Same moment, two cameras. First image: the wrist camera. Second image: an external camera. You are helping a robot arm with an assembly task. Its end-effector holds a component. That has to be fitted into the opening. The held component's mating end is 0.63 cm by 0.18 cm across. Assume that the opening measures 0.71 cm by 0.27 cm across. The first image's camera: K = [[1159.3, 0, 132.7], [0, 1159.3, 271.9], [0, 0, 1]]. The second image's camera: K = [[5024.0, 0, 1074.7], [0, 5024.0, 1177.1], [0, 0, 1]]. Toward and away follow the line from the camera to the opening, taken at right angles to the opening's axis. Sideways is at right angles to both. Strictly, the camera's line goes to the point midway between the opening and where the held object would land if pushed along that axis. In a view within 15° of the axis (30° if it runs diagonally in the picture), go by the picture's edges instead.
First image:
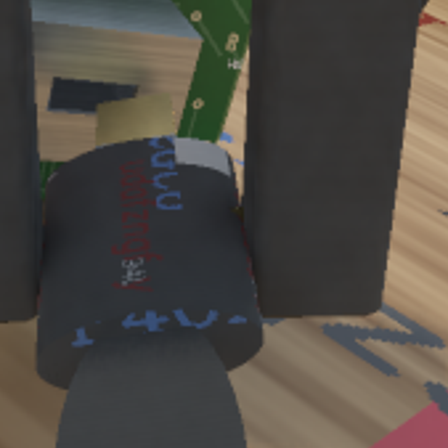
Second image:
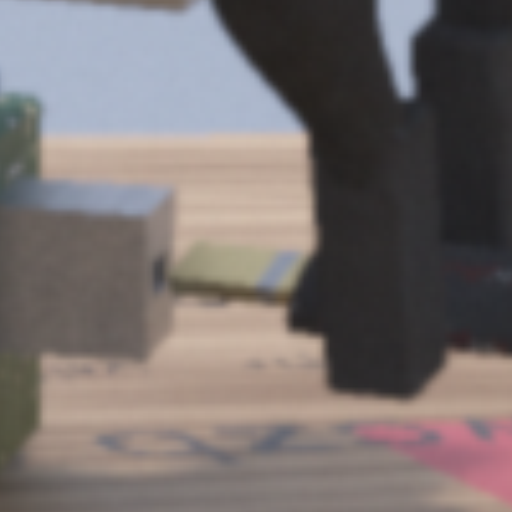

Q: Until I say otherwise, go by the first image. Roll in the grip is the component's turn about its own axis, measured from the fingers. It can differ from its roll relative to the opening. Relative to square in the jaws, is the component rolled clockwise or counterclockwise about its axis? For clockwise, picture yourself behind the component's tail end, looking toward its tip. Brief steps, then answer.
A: Across its tip, its midline runs from (98, 113) to (171, 101)
Square in the fingers, that would run from (97, 107) to (172, 106)
So it's rolled about 9° counterclockwise
So: counterclockwise

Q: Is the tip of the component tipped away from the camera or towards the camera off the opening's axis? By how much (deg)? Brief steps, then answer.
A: Tip at (134, 107)
30 mm back along its center line: (146, 307)
If it were straight, that would be at (270, 320)
The difference has a component of 62.4 px towards the camera
At about 11.61 px/mm, that's 62.4 / 11.61 = 5.4 mm
Its tail end leans asin(5.4 / 30) = 10° that way, so its tip points away from the camera
So: 10° away

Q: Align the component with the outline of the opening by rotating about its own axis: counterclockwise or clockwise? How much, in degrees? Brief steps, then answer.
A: Across its tip, its midline runs from (98, 113) to (171, 101)
Matched to the opening, that would run from (98, 99) to (170, 114)
So it's rolled about 22° counterclockwise
So: 22° clockwise

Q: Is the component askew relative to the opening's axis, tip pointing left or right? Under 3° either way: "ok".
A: right

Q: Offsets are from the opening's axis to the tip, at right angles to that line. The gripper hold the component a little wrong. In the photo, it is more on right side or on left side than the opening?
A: Right side

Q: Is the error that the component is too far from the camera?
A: Yes

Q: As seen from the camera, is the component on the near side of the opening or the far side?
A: far
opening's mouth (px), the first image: (92, 98)
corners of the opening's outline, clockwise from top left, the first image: (55, 79), (135, 87), (128, 115), (49, 109)
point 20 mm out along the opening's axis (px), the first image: (166, 224)
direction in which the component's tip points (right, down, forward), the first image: [-0.02, -0.54, 0.84]
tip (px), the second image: (182, 267)
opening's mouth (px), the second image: (160, 273)
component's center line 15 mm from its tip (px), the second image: (344, 285)
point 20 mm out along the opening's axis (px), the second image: (394, 288)
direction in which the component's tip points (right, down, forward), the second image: [-0.97, -0.14, 0.22]
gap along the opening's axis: 1.4 mm
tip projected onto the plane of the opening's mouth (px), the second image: (166, 266)
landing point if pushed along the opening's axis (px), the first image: (130, 100)
